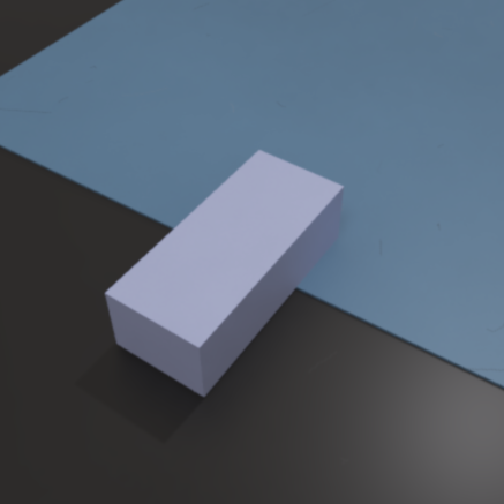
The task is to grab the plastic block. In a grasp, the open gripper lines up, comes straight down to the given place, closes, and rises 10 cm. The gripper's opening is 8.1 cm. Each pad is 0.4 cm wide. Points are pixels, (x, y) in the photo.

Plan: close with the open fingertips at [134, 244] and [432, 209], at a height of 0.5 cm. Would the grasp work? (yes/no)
no
